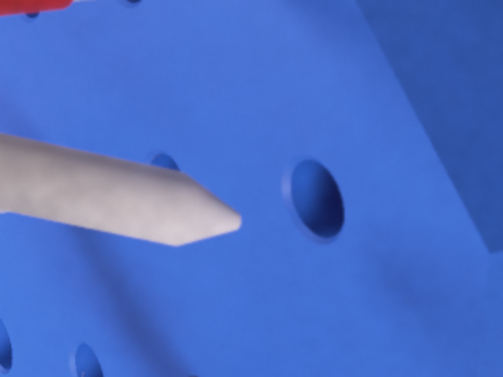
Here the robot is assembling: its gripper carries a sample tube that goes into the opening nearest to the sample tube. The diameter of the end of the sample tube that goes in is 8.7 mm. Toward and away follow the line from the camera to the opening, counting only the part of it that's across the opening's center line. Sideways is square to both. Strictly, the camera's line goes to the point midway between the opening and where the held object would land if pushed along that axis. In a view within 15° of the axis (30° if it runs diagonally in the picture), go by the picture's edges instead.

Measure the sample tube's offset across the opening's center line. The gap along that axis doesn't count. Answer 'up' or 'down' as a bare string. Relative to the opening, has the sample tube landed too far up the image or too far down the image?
down

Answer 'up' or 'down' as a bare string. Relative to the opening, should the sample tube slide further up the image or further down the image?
up

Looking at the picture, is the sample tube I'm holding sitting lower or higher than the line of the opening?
lower

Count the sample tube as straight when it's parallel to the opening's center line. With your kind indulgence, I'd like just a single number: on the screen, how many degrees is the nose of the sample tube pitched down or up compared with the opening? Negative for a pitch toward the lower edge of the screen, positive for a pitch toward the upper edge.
-18°

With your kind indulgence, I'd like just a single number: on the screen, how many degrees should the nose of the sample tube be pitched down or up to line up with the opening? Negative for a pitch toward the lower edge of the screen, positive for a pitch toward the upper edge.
+18°

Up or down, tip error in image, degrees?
Down 18°
